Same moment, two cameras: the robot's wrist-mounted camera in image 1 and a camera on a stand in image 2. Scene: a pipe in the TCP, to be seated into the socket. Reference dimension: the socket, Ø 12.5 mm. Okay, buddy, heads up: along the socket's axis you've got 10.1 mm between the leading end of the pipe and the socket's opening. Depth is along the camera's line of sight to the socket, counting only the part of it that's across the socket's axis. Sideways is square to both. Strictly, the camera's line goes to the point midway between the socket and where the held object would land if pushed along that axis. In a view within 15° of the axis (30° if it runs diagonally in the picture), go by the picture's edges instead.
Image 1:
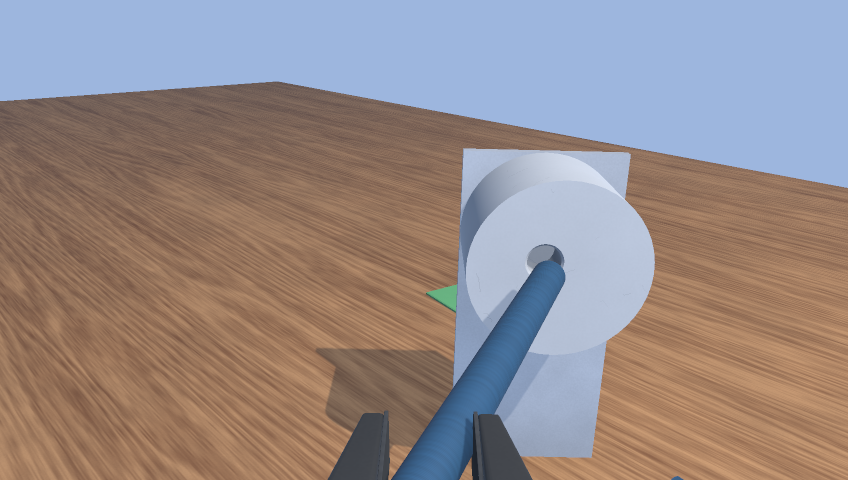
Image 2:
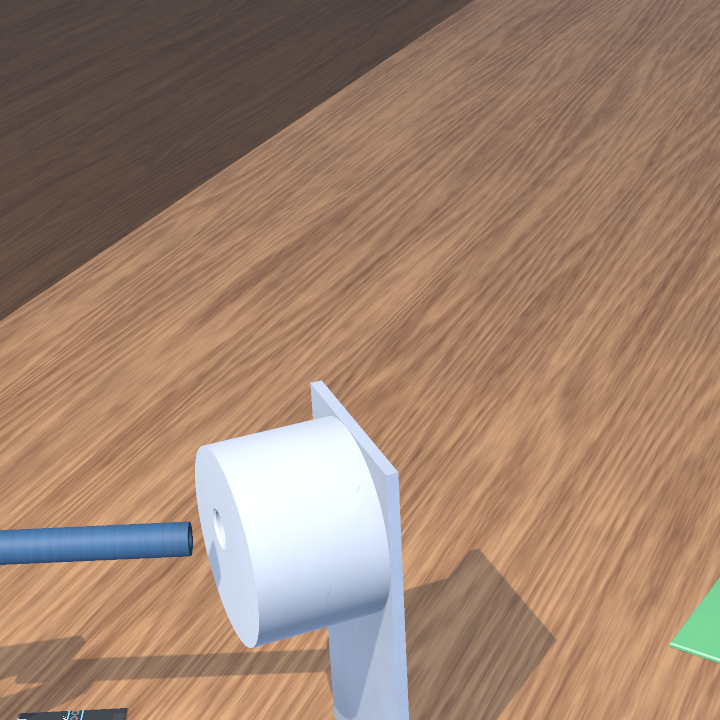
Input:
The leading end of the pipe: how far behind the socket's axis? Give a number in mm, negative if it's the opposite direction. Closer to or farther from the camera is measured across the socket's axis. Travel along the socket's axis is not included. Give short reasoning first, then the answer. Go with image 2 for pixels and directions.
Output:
Image 2: tip at (190,538), socket at (219,528)
Image 1: tip at (549,276), socket at (544,262)
Let g be the gap along the axis, d the offset away from image 2's camera, and s the offset downward in image 2
s ≈ 0.8 mm
In image 2 it looks 10.0 mm out along the axis: 0.98 g + 0.2 d = 10.0
In image 1 it looks -0.5 mm across the axis (right is positive): -0.99 d + 0.12 s = -0.5
Solving: g = 10.1 mm, d = 0.6 mm
=> 0.6
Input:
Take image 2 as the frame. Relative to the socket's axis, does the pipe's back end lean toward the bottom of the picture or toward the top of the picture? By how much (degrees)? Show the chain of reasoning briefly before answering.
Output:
Tip at (190,538)
50 mm back along its center line: (39,545)
If it were straight, that would be at (39,577)
The difference has a component of 31.2 px toward the top of the picture
At about 3.09 px/mm, that's 31.2 / 3.09 = 10.1 mm
Its back end leans asin(10.1 / 50) = 12° that way, so its tip points toward the bottom of the picture
=> 12° up
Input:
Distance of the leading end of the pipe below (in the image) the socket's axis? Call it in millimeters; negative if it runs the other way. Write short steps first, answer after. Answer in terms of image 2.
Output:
Tip at (190,538), socket at (219,528)
Gap along the axis ≈ 10.1 mm
Pushed straight in, it lands at (219,531)
Its miss has a component of 2.5 px toward the bottom of the picture
Scale that way ≈ 3.03 px/mm
Offset = 2.5 / 3.03 = 0.8 mm
=> 0.8
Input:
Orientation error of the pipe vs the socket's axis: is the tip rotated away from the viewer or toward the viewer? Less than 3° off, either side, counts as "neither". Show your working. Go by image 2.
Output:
If it were straight, the pipe would be seen about 80° from end-on
It's seen about 98° from end-on
Its back end leans 98 - 80 = 18° away from the viewer, so its tip points toward the viewer
=> Toward
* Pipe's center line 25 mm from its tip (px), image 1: (531,304)
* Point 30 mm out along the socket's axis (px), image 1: (560,297)
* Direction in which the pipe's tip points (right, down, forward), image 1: [0.38, -0.31, 0.87]
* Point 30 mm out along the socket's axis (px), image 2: (130,551)
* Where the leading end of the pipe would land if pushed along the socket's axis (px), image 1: (544,265)
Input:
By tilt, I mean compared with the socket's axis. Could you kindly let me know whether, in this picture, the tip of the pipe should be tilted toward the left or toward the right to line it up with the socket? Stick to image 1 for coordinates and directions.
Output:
The tip should be tilted toward the left.
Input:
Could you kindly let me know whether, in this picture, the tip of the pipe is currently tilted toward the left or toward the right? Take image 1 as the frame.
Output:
The tip is tilted toward the right.
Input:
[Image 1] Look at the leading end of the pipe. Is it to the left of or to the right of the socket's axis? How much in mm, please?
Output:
0.5 mm left
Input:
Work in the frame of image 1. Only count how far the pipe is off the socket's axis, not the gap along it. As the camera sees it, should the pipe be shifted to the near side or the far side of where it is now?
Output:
the near side
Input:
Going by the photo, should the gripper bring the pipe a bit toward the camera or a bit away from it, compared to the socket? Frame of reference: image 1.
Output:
A bit toward the camera, 0.9 mm.
